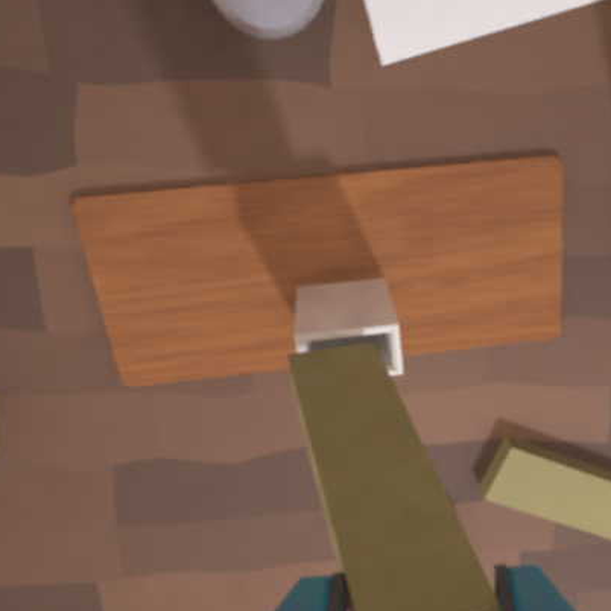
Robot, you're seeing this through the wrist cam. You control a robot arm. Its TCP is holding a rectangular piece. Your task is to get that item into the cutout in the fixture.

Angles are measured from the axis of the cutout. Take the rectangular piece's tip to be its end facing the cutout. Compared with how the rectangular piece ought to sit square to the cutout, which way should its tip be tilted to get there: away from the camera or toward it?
Away from the camera
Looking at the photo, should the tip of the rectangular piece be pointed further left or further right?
It should be pointed further right.
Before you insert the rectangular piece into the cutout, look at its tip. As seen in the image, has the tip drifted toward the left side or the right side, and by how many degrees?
The left side, 7 degrees
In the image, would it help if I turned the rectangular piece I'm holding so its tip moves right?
Yes
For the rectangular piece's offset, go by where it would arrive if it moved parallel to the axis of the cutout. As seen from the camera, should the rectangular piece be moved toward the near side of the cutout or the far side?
far
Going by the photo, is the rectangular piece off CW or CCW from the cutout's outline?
It's off 2° CW.
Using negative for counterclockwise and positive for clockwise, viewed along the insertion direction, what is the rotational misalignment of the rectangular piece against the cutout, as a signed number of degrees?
+2°
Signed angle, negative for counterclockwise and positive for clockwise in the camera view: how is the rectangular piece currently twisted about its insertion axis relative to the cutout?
2°
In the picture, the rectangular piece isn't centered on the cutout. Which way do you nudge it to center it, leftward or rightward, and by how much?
Rightward, 4.8 mm
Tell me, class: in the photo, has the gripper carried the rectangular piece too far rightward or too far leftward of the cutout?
It has carried it too far leftward.
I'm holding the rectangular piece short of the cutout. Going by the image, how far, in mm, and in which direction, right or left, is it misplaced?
4.8 mm, left
